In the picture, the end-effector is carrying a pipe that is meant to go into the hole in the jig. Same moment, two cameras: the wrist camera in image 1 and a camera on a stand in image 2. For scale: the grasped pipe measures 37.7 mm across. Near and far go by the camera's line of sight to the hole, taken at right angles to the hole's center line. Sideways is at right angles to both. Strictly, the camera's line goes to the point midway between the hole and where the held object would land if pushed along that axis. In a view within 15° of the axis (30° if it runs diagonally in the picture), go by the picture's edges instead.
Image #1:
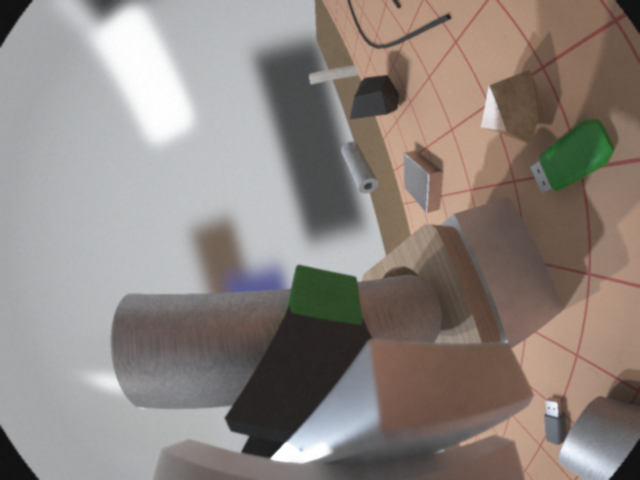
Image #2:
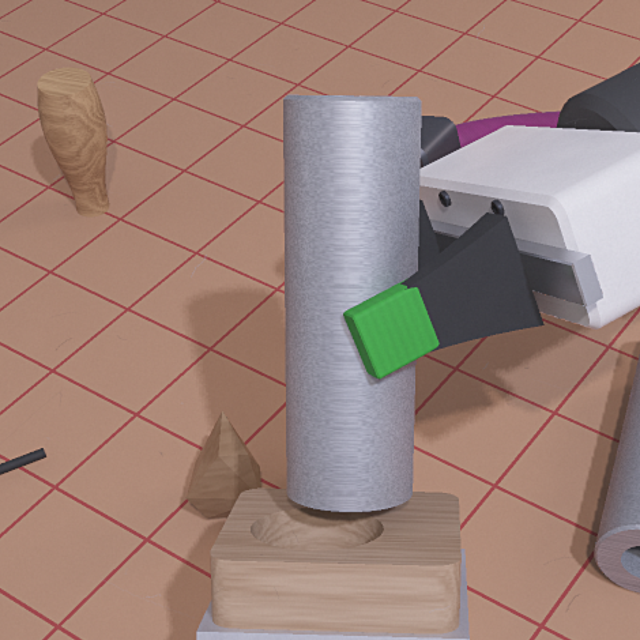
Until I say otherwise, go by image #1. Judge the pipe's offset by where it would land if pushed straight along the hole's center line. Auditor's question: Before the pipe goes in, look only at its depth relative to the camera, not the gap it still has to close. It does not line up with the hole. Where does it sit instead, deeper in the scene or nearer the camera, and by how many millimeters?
Nearer the camera, 12 mm
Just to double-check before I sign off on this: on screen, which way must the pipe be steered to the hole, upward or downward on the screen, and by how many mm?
Upward, 7 mm
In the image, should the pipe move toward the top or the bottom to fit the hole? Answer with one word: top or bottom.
top
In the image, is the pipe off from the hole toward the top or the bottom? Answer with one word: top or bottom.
bottom
